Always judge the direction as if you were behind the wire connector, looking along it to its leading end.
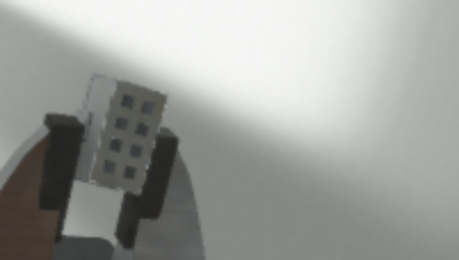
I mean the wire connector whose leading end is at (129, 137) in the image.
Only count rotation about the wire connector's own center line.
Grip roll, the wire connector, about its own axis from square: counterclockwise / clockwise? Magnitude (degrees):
counterclockwise, 9 degrees
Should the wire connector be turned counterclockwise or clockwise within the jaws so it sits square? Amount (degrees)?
clockwise, 9 degrees
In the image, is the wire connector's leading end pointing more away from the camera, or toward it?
toward
